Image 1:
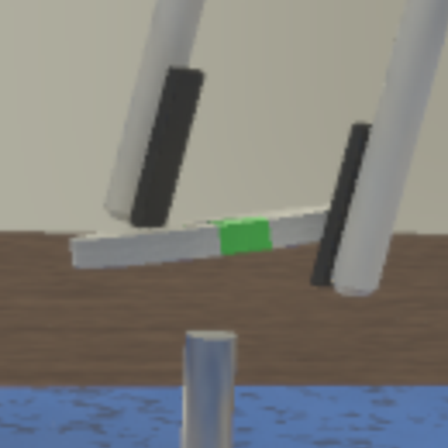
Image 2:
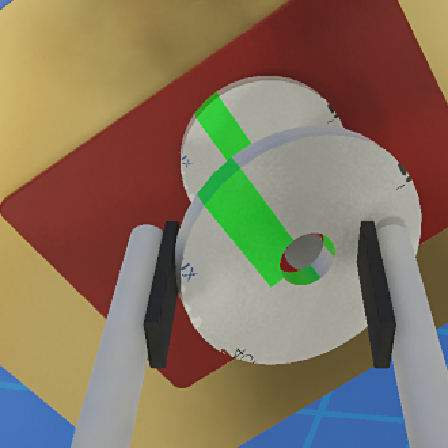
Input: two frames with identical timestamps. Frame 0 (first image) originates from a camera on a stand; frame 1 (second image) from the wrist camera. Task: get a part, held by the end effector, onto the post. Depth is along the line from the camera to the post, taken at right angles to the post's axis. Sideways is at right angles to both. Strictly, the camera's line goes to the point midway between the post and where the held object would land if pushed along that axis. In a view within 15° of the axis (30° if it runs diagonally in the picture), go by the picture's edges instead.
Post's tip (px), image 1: (211, 334)
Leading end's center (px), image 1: (213, 251)
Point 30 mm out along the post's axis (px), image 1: (219, 150)
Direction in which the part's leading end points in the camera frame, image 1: [0.12, 0.99, 0.08]
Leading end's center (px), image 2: (297, 246)
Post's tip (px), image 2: (305, 252)
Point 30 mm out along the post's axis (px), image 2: (346, 342)
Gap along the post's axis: 15.5 mm
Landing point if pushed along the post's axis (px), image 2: (280, 207)
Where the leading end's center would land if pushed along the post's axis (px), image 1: (209, 347)

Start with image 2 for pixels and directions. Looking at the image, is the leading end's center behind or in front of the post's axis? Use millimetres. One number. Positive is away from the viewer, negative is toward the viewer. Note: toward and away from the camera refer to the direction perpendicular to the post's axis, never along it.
-11.9

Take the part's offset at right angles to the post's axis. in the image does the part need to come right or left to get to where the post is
right

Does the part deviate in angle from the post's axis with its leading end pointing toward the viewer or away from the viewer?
Toward

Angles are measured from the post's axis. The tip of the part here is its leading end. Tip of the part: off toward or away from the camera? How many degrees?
Toward, 5°

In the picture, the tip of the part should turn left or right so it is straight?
right

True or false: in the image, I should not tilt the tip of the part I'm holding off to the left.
True
